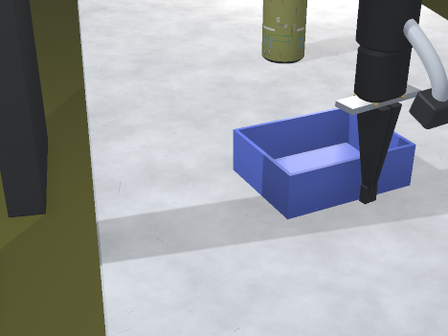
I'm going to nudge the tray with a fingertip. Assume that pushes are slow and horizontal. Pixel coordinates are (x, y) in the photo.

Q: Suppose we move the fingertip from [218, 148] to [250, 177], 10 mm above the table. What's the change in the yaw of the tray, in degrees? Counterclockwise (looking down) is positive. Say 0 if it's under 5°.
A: 21
